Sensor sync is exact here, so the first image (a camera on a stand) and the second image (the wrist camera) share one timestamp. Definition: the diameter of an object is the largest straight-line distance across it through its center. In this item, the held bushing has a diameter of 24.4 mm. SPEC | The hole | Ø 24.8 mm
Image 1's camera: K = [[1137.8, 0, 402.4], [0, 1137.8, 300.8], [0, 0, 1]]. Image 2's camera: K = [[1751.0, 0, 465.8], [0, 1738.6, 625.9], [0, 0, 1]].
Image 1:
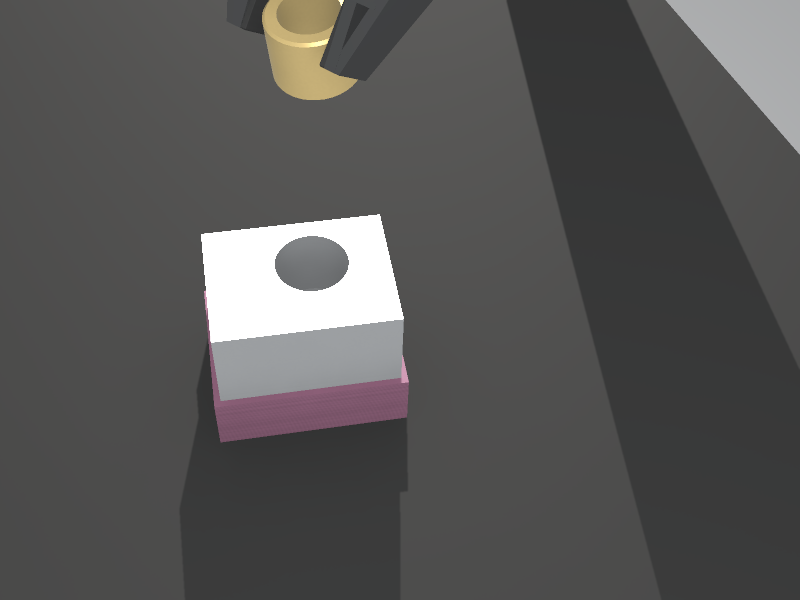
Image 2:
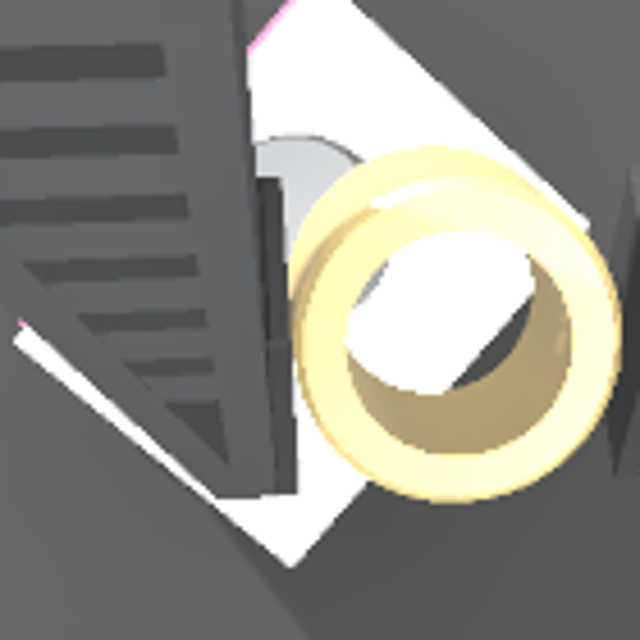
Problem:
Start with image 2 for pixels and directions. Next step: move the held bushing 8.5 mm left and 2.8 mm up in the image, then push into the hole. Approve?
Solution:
No. Tilt the held bushing's tail end 8° up in the image, pivoting on its leading end. Then make that move, and slide it straight in.
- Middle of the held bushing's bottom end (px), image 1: [317, 67]
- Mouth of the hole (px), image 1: [311, 263]
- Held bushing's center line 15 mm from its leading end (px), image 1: [311, 24]
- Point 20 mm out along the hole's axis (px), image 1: [309, 221]
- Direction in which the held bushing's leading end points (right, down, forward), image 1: [0.05, 0.56, 0.83]
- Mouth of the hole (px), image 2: [300, 231]
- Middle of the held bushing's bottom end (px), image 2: [432, 294]
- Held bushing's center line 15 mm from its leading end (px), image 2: [453, 333]
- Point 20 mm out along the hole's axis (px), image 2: [304, 235]
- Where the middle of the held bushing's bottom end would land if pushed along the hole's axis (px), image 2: [365, 252]
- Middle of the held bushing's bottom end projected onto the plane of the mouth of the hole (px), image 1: [325, 280]
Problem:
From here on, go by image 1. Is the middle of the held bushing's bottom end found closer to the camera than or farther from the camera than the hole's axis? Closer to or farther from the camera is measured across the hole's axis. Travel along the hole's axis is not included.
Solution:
Closer
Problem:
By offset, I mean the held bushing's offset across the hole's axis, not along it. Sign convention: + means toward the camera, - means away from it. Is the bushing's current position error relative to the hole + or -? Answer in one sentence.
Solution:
The error is +.
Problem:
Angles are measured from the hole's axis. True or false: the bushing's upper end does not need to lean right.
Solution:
false
